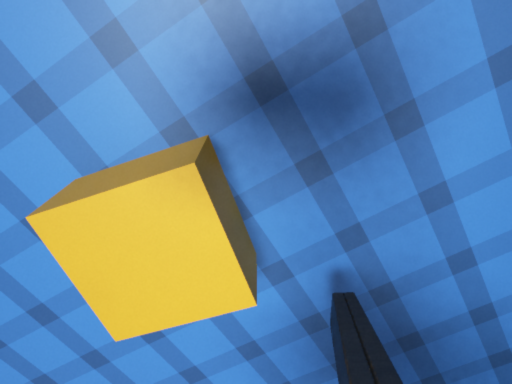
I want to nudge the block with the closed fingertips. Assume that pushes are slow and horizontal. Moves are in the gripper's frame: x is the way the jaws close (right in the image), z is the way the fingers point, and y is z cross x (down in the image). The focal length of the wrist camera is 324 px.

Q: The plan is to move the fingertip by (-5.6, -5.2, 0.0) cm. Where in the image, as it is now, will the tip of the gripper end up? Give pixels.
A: (174, 184)

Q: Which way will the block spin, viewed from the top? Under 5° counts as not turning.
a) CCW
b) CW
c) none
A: a
